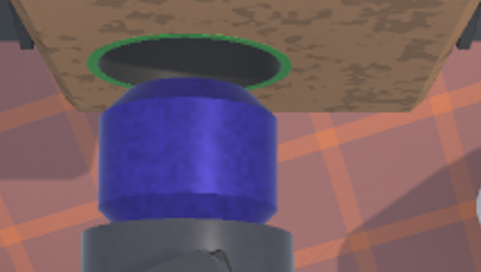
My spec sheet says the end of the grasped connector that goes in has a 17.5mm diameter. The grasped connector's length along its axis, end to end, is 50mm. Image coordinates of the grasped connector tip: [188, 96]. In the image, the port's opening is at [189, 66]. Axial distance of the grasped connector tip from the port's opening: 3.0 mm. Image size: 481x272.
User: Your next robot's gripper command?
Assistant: It's lined up and straight, so push it straight in.
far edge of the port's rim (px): [189, 92]
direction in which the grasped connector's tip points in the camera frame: [0.00, -1.00, 0.10]
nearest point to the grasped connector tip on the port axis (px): [189, 96]
